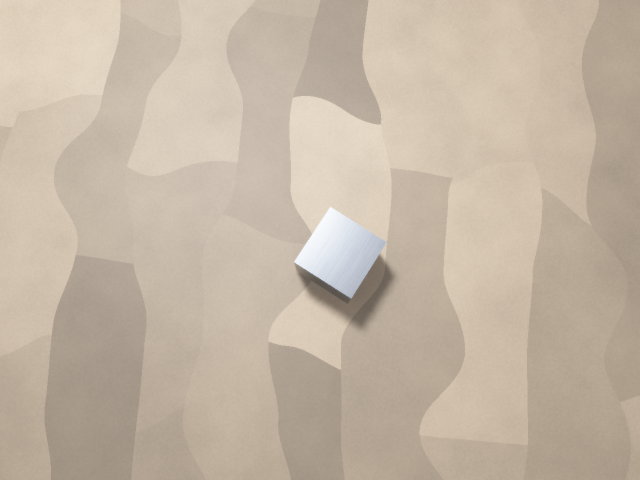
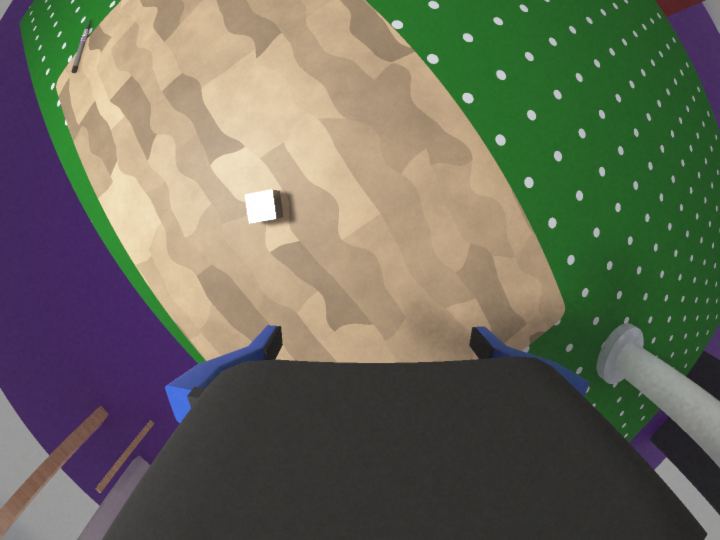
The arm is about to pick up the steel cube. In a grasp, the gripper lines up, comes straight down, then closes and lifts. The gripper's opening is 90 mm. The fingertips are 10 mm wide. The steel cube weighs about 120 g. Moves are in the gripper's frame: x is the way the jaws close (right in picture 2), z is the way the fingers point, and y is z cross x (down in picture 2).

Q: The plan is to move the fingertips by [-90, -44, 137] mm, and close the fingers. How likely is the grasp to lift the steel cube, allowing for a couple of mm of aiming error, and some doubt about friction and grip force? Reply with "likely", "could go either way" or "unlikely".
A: could go either way

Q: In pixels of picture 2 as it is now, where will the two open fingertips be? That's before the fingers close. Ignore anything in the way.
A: [225, 222] and [318, 221]
